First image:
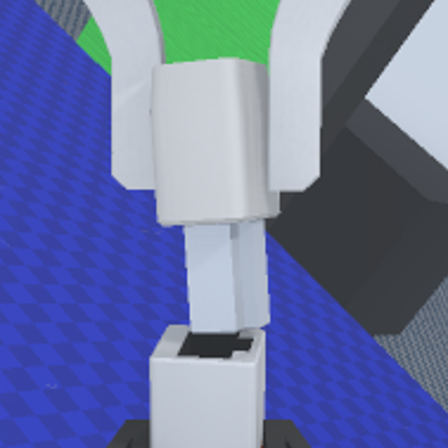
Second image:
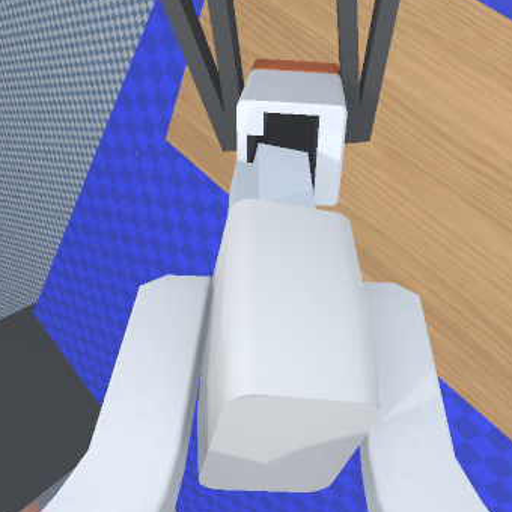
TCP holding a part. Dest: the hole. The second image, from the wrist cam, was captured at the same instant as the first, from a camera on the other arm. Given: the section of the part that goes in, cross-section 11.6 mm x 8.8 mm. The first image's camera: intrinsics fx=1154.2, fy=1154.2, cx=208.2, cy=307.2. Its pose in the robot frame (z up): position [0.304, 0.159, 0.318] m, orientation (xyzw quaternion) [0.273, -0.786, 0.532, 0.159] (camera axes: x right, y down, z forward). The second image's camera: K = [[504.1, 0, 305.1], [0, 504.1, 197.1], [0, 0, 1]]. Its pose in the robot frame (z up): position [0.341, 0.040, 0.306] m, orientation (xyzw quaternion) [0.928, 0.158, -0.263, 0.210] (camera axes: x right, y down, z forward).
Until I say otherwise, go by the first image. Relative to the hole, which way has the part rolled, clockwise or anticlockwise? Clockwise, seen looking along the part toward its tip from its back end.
clockwise
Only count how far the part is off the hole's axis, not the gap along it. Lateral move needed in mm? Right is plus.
-2.5 mm
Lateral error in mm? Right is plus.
2.5 mm
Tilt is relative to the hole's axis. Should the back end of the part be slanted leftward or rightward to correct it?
It should be slanted rightward.
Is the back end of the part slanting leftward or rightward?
It slants leftward.
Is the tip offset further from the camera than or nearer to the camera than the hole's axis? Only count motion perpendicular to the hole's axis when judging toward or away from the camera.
further
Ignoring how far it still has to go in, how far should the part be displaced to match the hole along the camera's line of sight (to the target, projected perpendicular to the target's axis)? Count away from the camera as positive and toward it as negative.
-2.9 mm
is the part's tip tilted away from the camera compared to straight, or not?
no
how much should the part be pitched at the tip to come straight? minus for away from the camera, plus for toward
-11°
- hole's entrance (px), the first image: (209, 342)
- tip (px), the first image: (227, 327)
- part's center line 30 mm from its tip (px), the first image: (213, 112)
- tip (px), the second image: (272, 181)
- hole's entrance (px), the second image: (289, 157)
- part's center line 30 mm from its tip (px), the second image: (280, 379)
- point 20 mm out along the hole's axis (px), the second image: (282, 237)
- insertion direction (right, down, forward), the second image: [0.01, -0.48, 0.88]
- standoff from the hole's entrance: 1.4 mm
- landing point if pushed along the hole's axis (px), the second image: (273, 176)
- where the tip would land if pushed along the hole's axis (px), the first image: (227, 336)
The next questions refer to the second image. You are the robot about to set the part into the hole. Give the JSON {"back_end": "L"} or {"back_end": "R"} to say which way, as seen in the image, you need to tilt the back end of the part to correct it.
{"back_end": "L"}
